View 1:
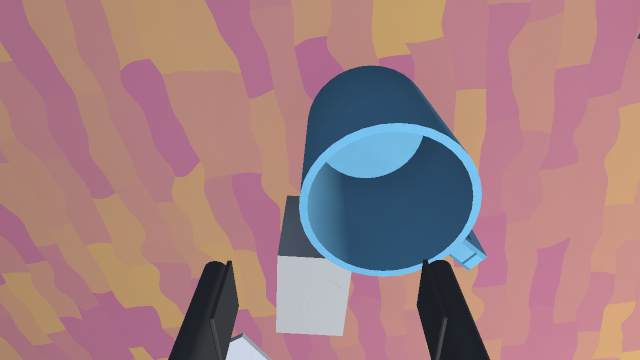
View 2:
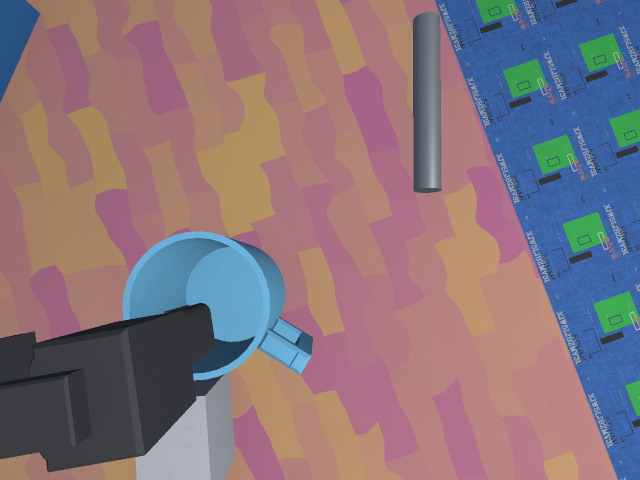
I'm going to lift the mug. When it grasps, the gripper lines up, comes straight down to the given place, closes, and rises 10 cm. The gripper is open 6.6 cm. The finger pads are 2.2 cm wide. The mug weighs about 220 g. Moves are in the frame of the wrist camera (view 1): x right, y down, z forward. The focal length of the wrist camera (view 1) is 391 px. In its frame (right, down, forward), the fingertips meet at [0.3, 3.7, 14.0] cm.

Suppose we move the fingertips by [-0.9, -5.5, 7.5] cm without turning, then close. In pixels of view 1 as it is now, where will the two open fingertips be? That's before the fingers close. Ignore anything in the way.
[248, 148] and [368, 147]

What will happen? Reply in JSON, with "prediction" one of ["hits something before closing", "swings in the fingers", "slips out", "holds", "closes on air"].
{"prediction": "holds"}

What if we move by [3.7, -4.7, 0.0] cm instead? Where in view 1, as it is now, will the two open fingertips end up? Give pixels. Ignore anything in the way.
[339, 153] and [523, 151]

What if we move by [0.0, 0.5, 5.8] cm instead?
[260, 263] and [390, 262]

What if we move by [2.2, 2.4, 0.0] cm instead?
[295, 349] and [479, 349]

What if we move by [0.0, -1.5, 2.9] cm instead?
[249, 230] and [402, 229]

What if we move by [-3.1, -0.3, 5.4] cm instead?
[197, 248] and [329, 247]

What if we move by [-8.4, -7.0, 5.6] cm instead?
[93, 114] and [224, 113]

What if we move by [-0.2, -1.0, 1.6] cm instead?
[240, 247] and [404, 246]
